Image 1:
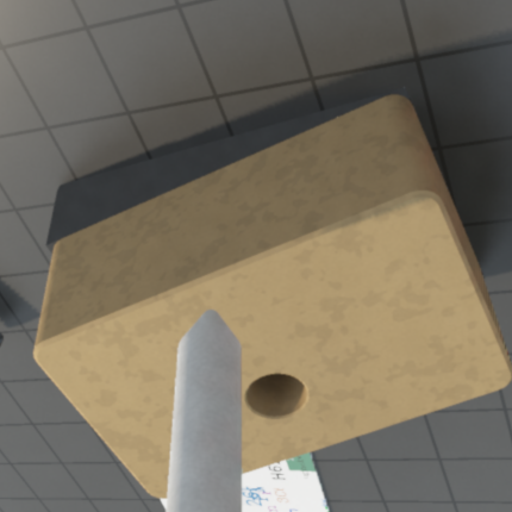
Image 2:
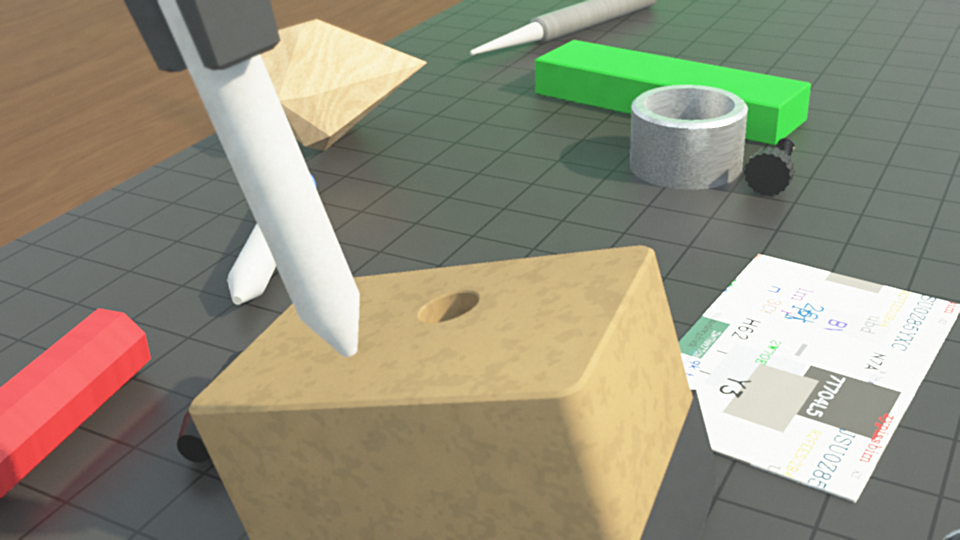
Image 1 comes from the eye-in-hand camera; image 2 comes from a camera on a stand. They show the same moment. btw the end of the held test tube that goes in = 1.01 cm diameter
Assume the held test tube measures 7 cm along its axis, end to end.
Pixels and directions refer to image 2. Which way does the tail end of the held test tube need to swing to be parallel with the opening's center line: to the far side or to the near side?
far side
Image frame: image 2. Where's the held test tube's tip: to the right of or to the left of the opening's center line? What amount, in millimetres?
18.9 mm left
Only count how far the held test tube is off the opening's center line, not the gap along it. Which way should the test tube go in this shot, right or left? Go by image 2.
It should go right.
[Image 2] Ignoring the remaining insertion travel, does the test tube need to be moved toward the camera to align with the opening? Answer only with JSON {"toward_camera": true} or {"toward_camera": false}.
{"toward_camera": false}
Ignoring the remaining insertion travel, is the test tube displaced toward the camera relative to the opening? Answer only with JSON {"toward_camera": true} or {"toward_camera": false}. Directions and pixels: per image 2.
{"toward_camera": true}
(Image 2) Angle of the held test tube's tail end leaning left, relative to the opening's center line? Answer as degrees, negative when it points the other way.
1
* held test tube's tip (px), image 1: [211, 315]
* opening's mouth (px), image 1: [276, 396]
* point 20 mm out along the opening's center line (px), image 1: [282, 476]
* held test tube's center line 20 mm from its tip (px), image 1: [208, 397]
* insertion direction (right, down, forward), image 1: [0.01, -0.67, 0.74]
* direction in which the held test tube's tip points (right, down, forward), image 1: [0.03, -0.64, 0.77]
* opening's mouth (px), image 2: [448, 306]
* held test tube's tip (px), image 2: [349, 352]
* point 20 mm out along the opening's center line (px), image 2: [415, 210]
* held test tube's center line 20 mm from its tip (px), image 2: [303, 246]
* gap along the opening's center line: 9.0 mm
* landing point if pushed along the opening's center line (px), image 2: [368, 398]
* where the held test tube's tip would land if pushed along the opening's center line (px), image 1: [211, 281]
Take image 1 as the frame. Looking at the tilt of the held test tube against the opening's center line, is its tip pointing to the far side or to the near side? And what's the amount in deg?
2° to the far side
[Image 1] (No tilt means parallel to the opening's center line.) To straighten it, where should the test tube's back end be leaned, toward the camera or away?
It should be leaned away from the camera.
